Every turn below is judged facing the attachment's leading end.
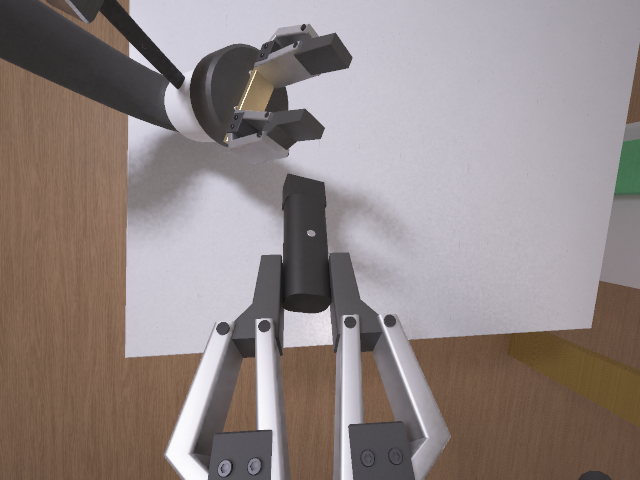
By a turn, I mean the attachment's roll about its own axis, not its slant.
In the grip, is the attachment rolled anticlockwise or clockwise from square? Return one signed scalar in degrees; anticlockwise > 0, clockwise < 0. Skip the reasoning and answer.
19
